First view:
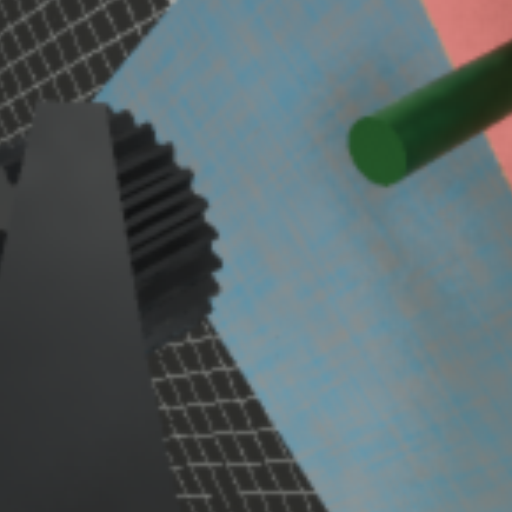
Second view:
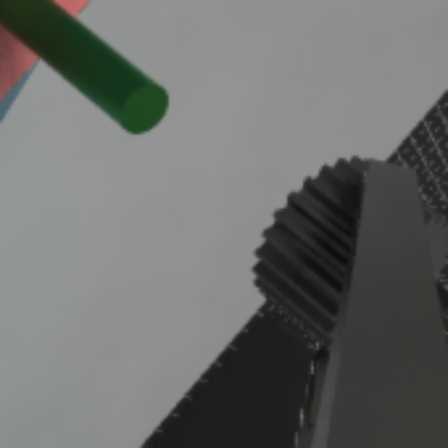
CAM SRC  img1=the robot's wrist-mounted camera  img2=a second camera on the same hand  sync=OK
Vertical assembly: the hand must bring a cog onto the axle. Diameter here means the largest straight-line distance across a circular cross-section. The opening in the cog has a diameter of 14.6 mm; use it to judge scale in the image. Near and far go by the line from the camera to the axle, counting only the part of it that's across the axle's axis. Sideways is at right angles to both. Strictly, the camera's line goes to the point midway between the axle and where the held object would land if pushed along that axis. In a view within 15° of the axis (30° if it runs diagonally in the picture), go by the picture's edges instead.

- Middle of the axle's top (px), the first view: [376, 151]
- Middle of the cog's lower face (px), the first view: [136, 219]
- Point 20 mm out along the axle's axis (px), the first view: [291, 199]
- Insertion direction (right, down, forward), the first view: [0.71, -0.32, 0.63]
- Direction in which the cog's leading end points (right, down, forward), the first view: [0.71, -0.32, 0.63]
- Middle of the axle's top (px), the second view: [145, 109]
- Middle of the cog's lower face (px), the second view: [317, 228]
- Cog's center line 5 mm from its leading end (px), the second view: [335, 243]
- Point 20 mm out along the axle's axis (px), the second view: [208, 161]
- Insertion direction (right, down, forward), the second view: [-0.74, -0.57, 0.35]
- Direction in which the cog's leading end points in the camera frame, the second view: [-0.74, -0.57, 0.35]
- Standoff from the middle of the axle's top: 44.0 mm
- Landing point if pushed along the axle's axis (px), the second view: [174, 113]
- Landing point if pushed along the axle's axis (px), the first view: [342, 114]
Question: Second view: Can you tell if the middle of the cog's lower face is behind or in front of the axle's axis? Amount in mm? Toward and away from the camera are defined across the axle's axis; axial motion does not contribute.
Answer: 7.6 mm behind
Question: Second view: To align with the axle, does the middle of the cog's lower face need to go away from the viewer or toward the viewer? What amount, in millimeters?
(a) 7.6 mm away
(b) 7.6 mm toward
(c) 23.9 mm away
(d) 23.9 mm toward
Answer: b
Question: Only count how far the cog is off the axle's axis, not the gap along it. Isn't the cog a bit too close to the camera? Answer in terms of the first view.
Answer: No
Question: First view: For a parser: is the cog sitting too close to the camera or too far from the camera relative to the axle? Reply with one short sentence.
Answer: It is too far from the camera.
